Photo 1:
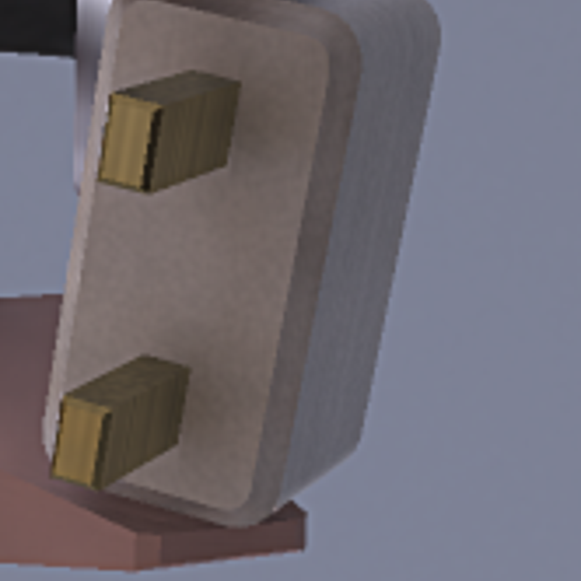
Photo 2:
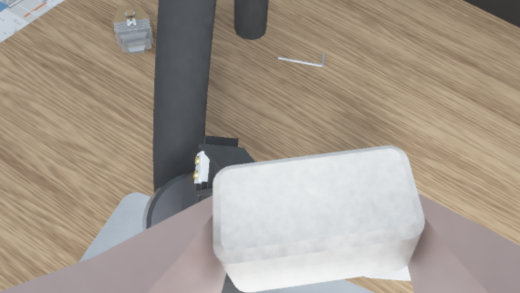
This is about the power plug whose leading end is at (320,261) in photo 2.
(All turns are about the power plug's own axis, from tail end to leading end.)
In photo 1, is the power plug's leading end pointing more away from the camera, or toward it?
toward
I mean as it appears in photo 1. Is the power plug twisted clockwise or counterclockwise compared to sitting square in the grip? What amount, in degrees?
clockwise, 8°
